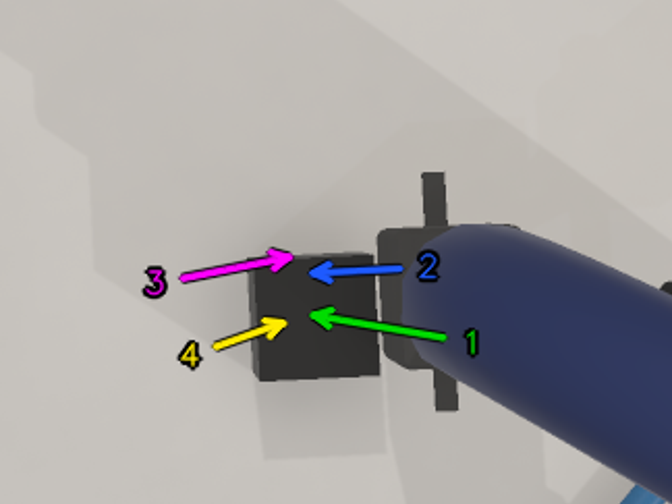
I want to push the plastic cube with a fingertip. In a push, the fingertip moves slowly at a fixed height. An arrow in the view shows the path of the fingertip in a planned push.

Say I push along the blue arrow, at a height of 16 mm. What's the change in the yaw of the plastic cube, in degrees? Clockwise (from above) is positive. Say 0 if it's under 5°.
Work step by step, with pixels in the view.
The push goes from [399, 268] to [313, 273].
In the view, it goes mostly left.
The center of mass is at [311, 314].
The push's line passes above the center of mass.
Pushing left, above the center of mass, turns it counterclockwise.
Answer: -24
